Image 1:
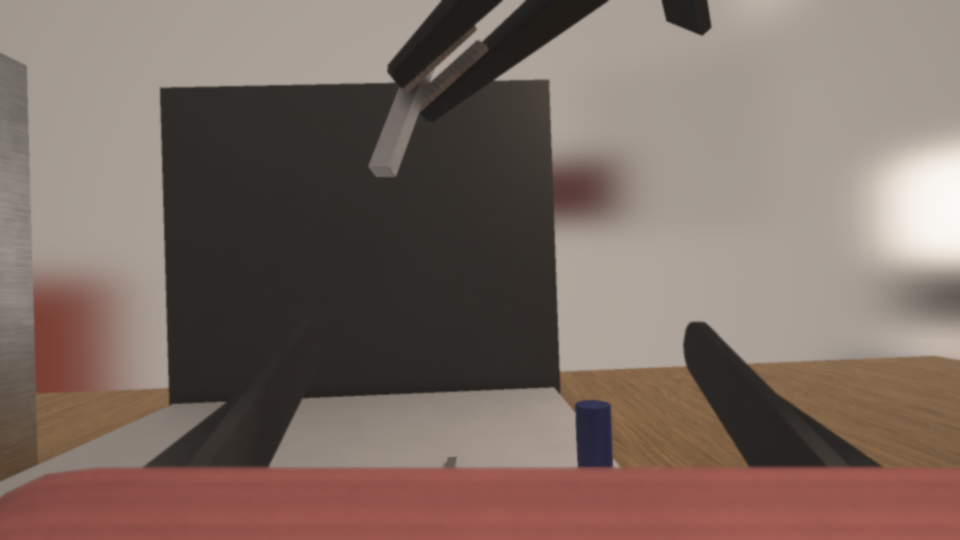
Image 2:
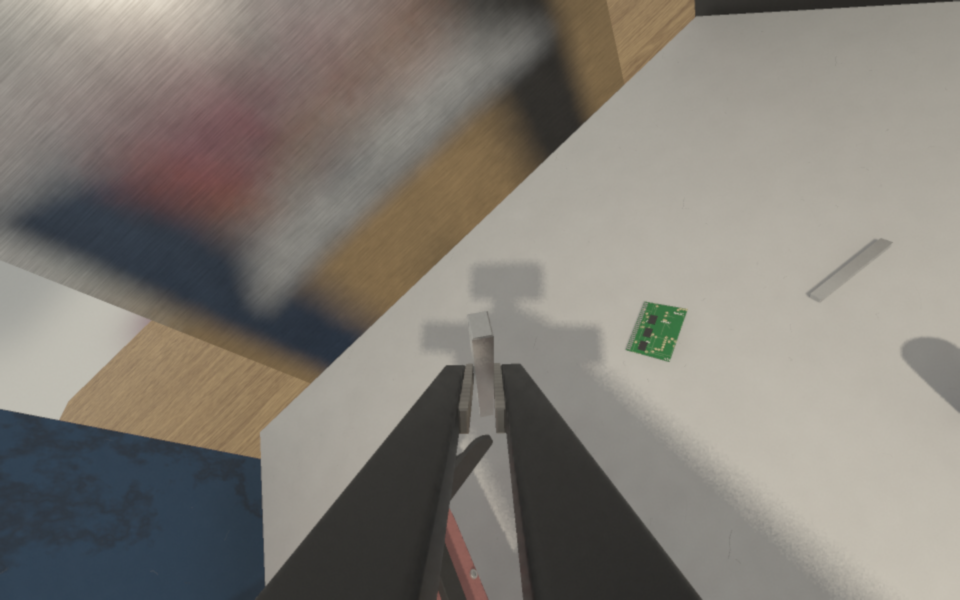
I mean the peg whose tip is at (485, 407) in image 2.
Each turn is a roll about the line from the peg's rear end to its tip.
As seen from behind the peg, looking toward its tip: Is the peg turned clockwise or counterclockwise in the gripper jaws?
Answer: Counterclockwise
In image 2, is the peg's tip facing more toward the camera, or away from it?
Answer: Away
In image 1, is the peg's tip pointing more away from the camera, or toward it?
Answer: Toward
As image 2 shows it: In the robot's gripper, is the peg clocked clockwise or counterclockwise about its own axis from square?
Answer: Counterclockwise
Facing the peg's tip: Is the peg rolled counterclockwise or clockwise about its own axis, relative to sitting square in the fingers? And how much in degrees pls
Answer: 10 degrees clockwise
